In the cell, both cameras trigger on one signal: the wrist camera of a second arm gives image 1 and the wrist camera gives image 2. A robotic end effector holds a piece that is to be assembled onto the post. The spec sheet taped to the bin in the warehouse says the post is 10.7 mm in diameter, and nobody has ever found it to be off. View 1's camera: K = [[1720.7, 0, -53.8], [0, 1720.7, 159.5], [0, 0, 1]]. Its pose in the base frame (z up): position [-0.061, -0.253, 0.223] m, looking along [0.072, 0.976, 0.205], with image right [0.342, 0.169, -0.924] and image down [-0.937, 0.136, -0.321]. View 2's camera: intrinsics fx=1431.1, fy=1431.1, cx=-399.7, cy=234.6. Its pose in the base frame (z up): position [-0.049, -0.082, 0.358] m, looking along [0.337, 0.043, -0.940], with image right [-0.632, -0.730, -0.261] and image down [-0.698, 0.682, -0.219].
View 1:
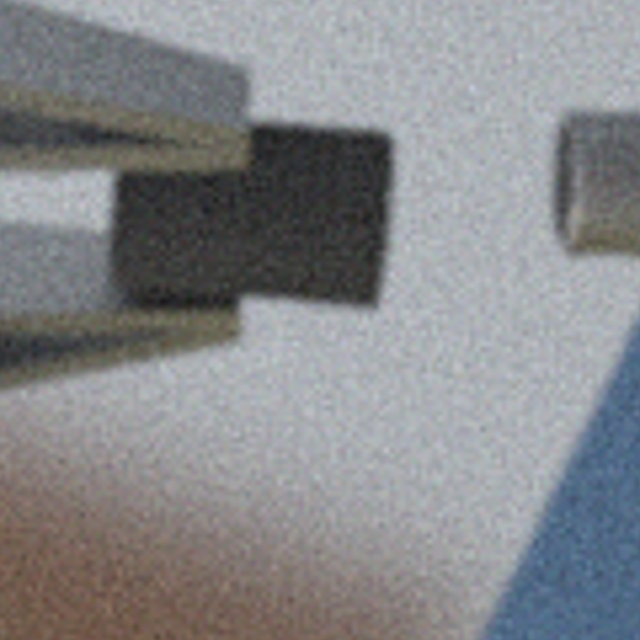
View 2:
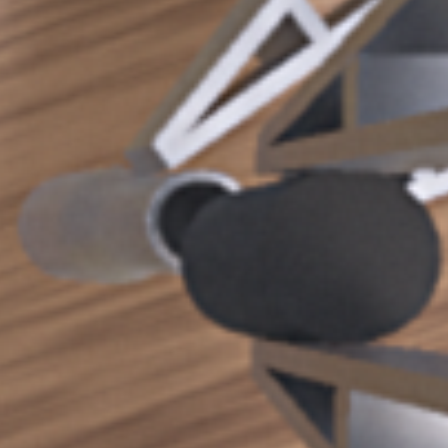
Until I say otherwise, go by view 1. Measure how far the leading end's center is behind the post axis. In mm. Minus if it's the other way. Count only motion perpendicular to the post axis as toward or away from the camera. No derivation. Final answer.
1.9
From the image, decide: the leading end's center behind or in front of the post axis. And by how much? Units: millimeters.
Behind, 1.9 mm
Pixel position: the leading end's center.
(384, 220)
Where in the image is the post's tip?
(563, 182)
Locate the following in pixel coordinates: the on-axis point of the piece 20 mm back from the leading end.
(123, 197)
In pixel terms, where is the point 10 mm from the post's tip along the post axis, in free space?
(424, 177)
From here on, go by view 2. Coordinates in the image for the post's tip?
(202, 222)
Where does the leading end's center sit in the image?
(256, 262)
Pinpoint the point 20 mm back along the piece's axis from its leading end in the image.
(347, 255)
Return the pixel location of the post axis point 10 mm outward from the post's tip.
(240, 221)
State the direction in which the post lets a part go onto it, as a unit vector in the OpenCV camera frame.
[0.06, 0.00, 1.00]
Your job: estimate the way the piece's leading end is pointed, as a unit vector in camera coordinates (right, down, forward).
[0.10, 0.05, 0.99]
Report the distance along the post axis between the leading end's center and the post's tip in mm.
12.7 mm
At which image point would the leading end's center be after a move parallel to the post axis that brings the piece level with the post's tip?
(206, 260)
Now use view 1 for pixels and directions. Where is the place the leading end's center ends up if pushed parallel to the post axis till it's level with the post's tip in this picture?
(557, 226)
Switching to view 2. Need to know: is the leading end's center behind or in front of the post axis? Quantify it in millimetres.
Behind, 0.4 mm
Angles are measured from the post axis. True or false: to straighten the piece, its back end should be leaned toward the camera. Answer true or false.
false
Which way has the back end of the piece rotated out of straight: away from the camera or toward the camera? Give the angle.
Toward the camera, 2°
